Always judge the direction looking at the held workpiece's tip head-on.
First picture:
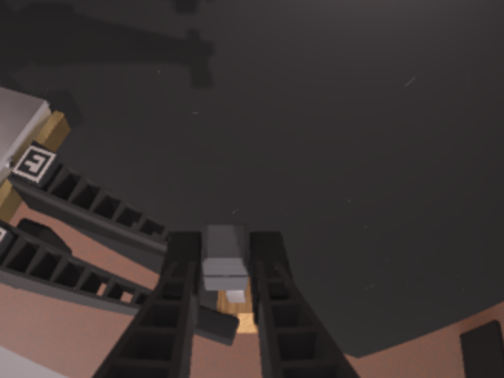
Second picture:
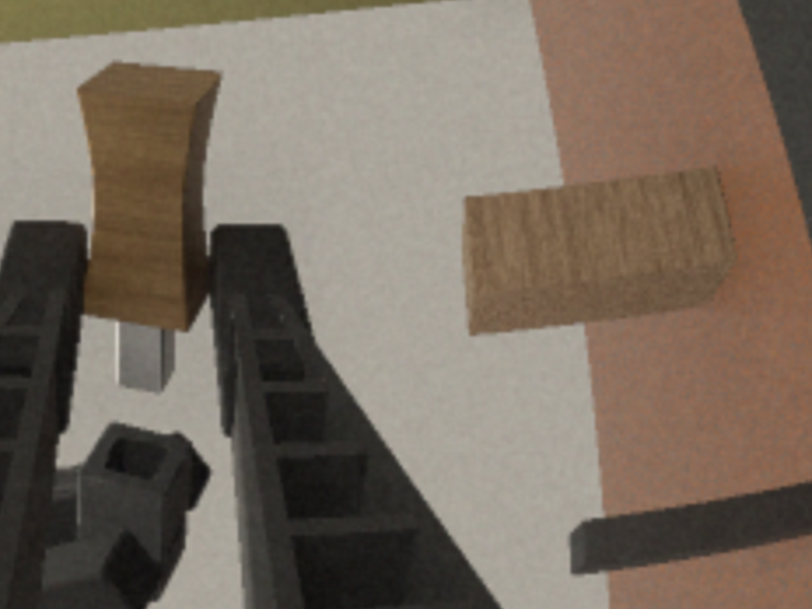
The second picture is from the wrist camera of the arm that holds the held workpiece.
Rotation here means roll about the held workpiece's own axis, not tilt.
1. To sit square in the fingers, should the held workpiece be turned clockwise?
yes
